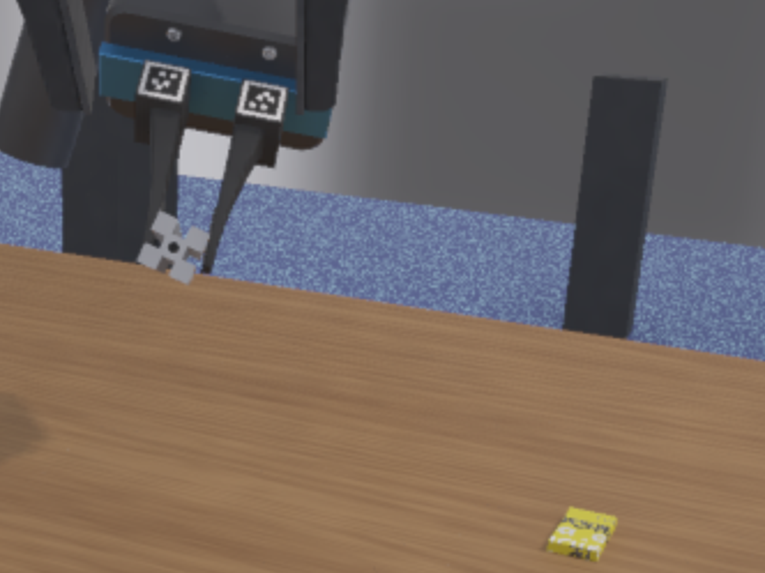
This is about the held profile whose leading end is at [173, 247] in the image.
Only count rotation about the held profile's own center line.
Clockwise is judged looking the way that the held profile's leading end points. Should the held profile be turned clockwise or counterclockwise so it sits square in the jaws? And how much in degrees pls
clockwise, 14°

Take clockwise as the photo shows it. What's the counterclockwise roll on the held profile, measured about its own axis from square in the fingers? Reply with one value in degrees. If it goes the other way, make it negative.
-14
